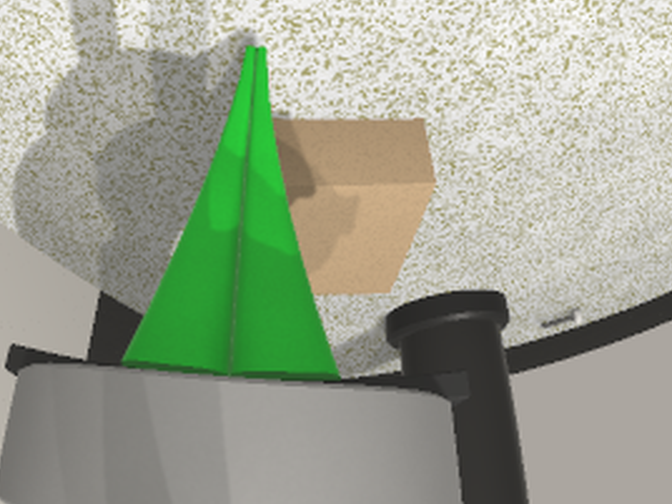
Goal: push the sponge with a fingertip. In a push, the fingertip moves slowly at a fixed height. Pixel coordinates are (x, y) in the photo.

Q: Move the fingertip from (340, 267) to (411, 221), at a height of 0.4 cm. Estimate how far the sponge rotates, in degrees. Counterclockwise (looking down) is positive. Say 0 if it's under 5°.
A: 30
